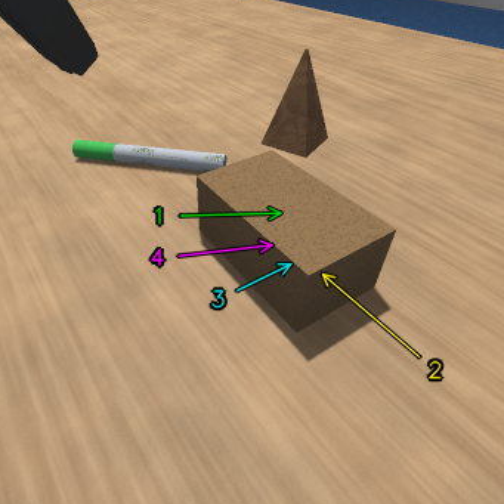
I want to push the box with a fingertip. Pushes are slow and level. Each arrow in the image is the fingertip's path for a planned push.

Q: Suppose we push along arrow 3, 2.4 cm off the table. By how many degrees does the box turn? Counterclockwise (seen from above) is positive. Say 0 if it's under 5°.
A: 12
